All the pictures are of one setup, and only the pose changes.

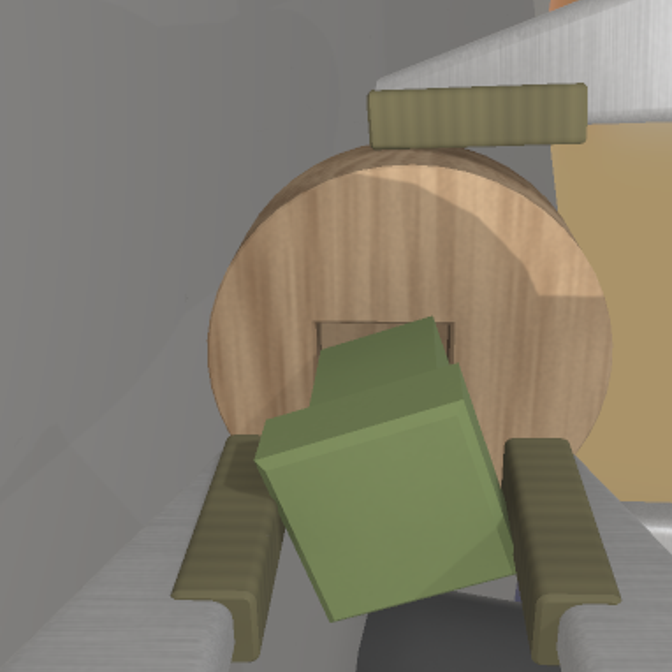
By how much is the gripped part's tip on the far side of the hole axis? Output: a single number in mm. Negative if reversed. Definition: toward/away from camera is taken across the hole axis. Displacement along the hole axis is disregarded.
-1
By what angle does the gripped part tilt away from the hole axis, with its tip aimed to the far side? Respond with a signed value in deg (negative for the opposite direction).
0
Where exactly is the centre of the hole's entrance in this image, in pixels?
(383, 385)
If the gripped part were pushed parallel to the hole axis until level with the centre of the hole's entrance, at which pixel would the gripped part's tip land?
(395, 382)
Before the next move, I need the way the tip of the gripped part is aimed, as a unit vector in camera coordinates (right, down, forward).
[0.00, -0.41, 0.91]

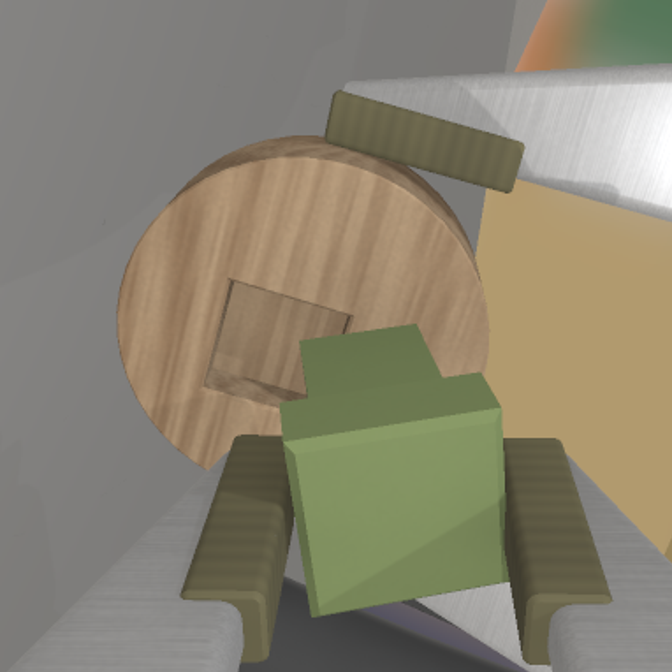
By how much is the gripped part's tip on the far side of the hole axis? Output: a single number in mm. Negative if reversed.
-4
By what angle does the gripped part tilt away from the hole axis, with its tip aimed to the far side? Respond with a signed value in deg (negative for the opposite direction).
3
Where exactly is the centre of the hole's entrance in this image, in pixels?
(274, 353)
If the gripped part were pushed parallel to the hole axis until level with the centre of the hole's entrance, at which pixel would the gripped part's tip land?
(367, 350)
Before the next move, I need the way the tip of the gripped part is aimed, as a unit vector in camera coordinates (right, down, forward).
[-0.17, -0.40, 0.90]
